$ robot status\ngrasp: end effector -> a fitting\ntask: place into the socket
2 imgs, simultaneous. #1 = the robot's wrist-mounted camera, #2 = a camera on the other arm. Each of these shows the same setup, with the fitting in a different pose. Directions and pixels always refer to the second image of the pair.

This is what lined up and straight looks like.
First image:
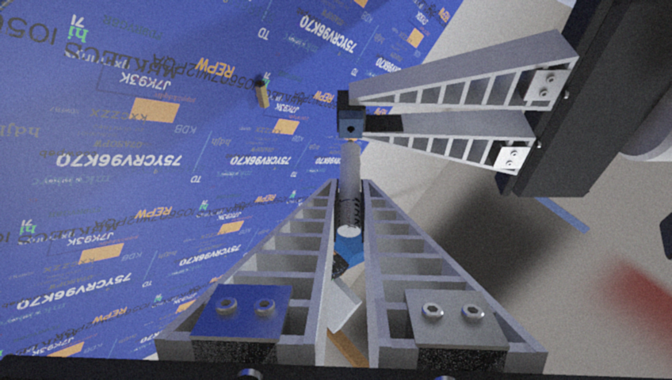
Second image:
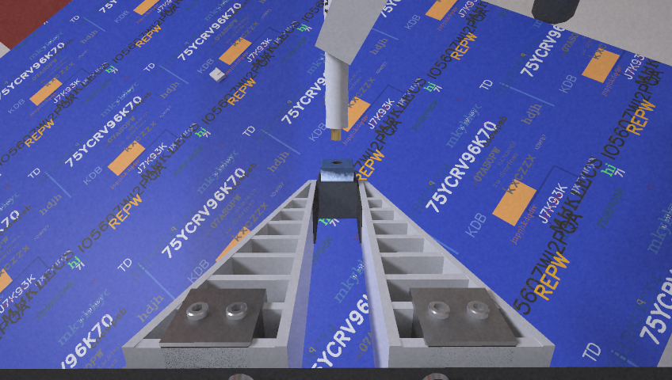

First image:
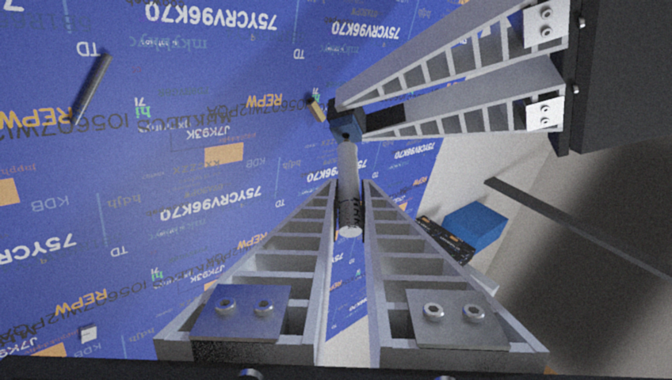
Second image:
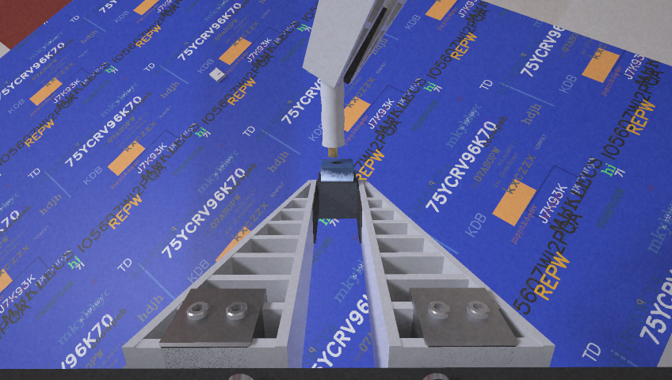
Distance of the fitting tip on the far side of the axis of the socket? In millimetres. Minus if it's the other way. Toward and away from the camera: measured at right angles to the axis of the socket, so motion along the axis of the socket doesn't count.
0.0

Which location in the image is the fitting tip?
(333, 156)

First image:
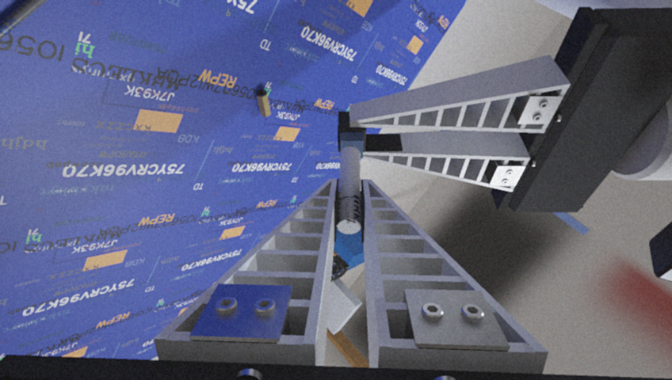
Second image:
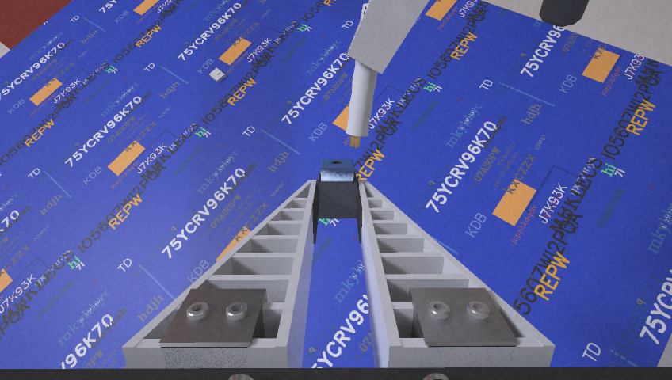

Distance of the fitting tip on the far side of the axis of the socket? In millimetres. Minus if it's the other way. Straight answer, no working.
0.9

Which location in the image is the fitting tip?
(355, 146)
